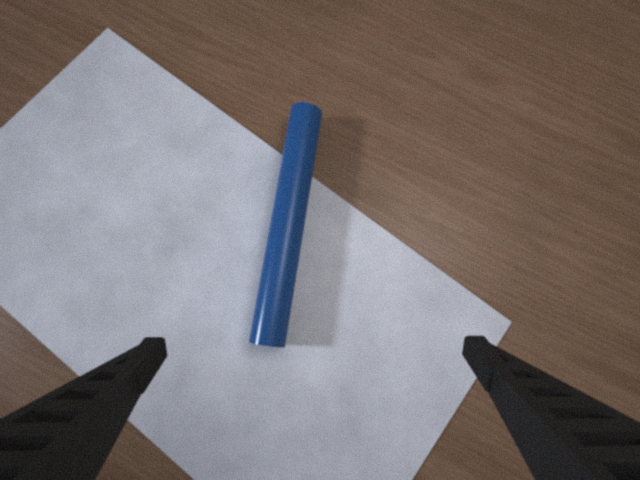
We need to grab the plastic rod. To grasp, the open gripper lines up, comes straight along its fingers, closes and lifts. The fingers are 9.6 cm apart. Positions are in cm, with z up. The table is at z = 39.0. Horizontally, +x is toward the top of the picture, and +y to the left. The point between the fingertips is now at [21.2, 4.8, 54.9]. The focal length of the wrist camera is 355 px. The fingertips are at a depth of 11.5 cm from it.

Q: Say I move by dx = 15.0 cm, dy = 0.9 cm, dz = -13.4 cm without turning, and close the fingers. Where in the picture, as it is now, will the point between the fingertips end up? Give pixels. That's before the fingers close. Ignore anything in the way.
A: [304, 132]

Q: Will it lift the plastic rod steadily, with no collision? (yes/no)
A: no
